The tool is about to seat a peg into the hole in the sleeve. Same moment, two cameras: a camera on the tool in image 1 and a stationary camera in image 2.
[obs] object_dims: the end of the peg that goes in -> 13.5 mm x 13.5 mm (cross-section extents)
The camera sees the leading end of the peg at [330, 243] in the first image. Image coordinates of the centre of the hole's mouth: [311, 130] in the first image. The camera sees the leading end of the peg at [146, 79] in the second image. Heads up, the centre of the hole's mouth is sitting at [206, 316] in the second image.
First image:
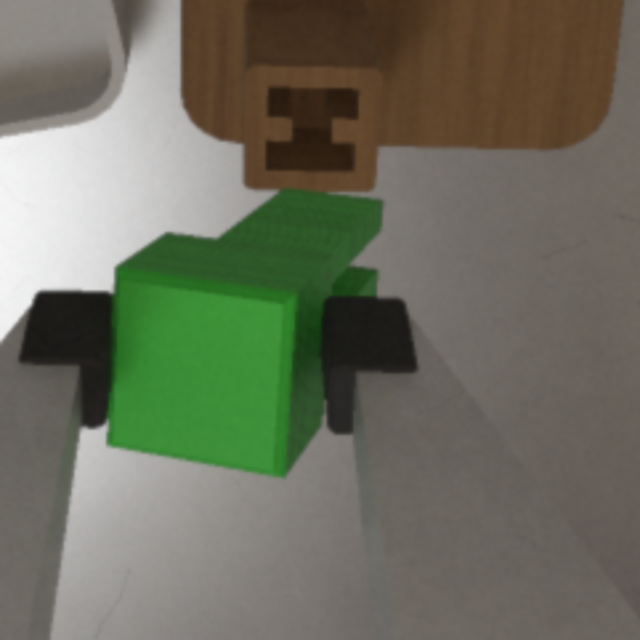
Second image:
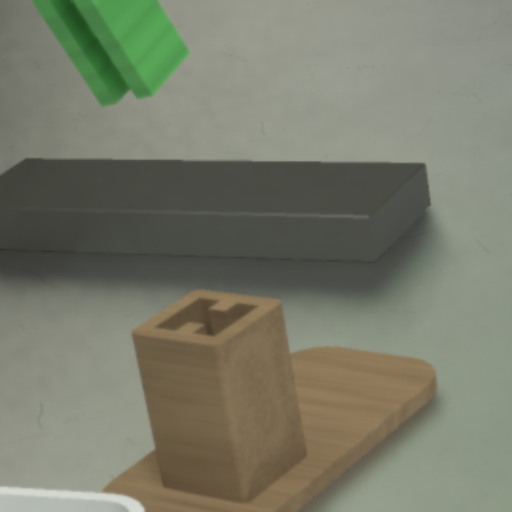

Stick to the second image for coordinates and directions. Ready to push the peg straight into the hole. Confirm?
No. Swing the peg's back end 21° right and 5° to the far side, pivoting on its tip. Move the peg 2.9 mm right and 2.8 mm to the near side. Then push it straight in.
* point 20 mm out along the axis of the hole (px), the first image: [317, 183]
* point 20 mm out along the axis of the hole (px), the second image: [188, 219]
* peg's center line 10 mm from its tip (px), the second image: [117, 34]
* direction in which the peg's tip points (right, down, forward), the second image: [0.46, 0.73, 0.51]
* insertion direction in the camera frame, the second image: [0.13, 0.89, 0.44]
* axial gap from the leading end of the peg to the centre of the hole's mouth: 47.1 mm
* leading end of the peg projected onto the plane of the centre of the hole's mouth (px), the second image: [190, 313]
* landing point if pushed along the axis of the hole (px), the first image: [314, 106]
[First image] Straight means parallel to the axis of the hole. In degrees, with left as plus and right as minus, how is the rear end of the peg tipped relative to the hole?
+15°
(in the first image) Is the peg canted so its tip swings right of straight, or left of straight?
Right
